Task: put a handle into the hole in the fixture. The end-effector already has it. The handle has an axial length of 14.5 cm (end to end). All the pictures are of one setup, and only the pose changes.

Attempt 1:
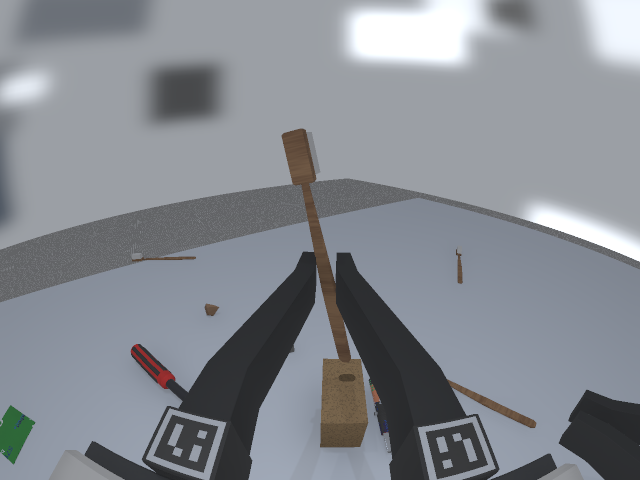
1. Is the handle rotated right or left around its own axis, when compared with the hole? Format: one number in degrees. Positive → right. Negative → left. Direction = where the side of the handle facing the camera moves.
-19.3
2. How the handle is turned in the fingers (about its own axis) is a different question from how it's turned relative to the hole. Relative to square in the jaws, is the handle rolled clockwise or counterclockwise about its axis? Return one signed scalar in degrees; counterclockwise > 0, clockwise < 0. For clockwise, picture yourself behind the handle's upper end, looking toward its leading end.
-19.3
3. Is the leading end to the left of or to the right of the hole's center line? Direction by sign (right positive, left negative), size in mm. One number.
-2.4
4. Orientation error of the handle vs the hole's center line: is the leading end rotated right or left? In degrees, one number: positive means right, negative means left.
12.3

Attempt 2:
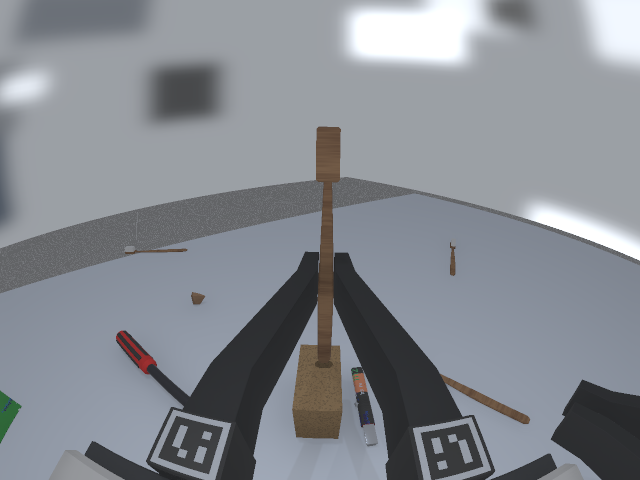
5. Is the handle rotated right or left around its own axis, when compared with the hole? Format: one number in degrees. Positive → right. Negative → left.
0.0
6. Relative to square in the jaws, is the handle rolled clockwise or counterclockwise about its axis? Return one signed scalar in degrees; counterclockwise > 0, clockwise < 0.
0.0
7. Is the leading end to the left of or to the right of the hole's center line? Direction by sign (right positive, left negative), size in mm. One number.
0.0
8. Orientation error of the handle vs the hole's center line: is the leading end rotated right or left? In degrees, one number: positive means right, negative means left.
0.0

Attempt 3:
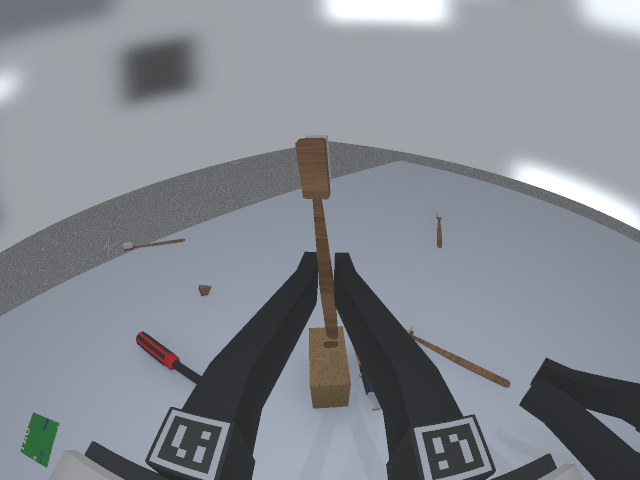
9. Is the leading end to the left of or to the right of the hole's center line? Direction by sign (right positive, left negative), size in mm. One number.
1.3
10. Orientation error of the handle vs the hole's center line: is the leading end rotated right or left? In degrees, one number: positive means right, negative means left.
2.9
